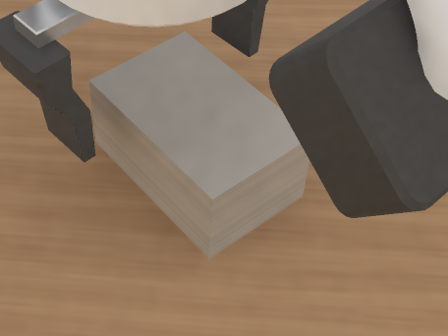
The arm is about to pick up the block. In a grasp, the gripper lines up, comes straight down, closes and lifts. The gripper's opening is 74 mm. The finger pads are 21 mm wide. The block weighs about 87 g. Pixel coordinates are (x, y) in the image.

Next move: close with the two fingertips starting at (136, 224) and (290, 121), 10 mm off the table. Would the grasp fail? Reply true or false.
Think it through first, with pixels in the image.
Way in: clear.
The fingers overlap it by 22 mm from their tips.
Width at the pads: 44 mm
Once gripped, the pads press on it head-on.
Weight: about 87 g
Center of mass: (196, 139), 12 mm horizontally from the middle of where it's gripped
The pads can hold that.
Answer: false
